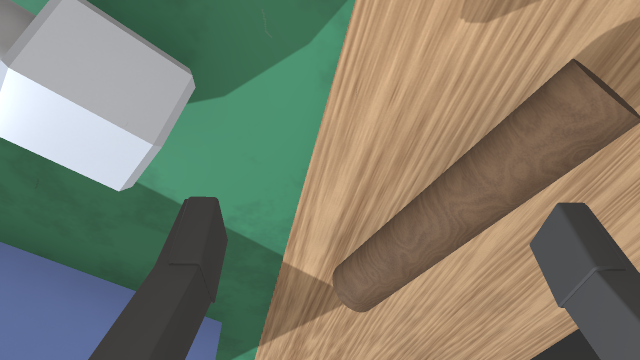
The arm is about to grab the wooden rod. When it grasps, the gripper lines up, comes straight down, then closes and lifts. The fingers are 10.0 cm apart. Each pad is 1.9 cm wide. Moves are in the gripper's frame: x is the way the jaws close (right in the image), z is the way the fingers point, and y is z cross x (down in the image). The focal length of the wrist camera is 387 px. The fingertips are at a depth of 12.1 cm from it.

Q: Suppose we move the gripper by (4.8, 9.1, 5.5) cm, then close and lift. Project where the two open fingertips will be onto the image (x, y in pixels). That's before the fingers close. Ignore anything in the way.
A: (346, 247) and (517, 250)

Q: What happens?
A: It's held firmly, and lifts cleanly.

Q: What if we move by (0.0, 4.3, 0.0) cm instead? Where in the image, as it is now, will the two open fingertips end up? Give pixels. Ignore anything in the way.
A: (240, 290) and (495, 293)

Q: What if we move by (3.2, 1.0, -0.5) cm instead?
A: (326, 253) and (632, 257)

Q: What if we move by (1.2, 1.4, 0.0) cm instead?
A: (265, 247) and (558, 251)

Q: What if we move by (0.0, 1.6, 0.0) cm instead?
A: (230, 249) and (522, 253)
